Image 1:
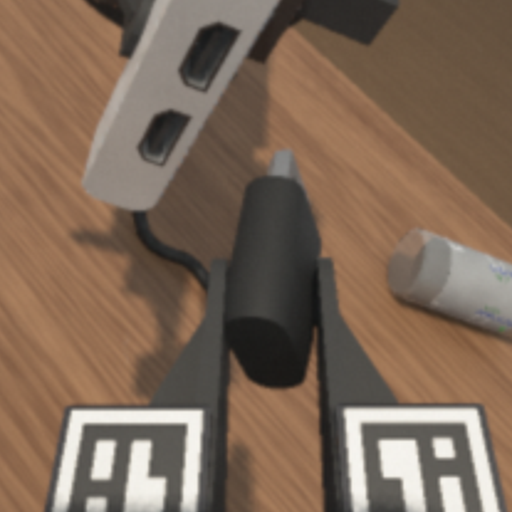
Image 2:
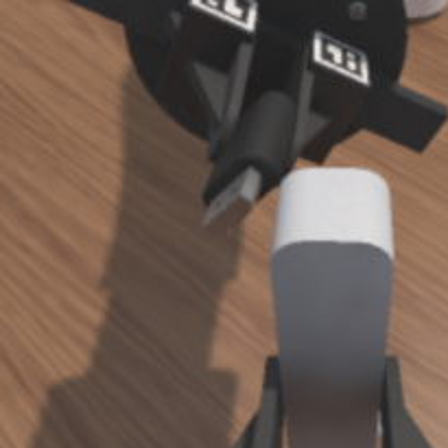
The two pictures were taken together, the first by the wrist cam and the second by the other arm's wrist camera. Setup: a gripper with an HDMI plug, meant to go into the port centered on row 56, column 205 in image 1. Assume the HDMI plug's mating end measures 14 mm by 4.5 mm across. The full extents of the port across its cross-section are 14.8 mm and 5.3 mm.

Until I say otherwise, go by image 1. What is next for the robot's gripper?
Tilt the HDMI plug's rear end 6 degrees right and 2 degrees away from the camera, pivoting on its tip. Twist it 42 degrees clockwise, as seen from its rear end. Shift the HDMI plug 16.4 mm left and 11.3 mm toward the camera. Then slide it straight in.
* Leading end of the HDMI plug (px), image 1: (289, 178)
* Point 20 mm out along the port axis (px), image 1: (195, 131)
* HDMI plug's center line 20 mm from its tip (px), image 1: (277, 268)
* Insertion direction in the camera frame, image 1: [0.03, -0.70, 0.71]
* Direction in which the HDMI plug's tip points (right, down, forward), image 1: [0.13, -0.67, 0.74]
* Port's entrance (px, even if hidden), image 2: (322, 273)
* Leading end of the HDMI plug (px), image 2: (229, 218)
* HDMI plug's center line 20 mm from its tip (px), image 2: (250, 158)
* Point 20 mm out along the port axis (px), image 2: (325, 199)
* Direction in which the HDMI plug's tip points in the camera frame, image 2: [-0.13, 0.71, -0.69]
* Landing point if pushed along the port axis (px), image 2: (215, 286)
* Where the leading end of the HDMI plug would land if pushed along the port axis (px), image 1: (289, 108)
